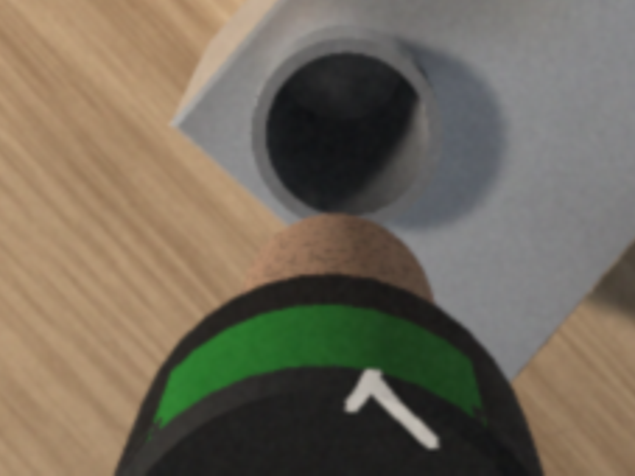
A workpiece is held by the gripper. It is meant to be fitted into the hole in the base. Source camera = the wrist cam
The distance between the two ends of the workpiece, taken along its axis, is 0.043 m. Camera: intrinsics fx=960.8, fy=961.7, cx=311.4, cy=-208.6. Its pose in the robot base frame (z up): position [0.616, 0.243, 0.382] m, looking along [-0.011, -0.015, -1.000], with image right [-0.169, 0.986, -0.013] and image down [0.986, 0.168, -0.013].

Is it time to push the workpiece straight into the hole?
No. Swing the workpiece's back end 4 degrees away from the camera, pivoting on its leading end. Shift the workpiece 0.0023 m right and 0.0066 m toward the camera. Then push it straight in.
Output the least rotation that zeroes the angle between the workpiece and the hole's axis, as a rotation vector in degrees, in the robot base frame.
[-2, 3, 0]
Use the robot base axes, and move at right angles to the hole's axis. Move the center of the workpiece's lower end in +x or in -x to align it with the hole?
-x
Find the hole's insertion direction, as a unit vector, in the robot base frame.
[0.00, 0.00, -1.00]
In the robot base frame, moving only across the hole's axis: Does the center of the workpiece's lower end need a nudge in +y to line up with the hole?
yes
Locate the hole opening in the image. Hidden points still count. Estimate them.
(346, 134)
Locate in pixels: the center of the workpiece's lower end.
(336, 315)
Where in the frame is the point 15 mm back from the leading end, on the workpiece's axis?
(334, 392)
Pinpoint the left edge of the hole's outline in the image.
(265, 137)
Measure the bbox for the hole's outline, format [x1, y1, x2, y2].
[265, 52, 428, 216]
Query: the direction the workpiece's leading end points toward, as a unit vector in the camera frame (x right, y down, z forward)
[0.04, 0.08, 1.00]
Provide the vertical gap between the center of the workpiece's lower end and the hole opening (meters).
0.0363 m
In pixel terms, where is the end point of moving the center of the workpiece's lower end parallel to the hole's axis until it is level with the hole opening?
(333, 180)
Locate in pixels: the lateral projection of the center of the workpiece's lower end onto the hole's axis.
(355, 252)
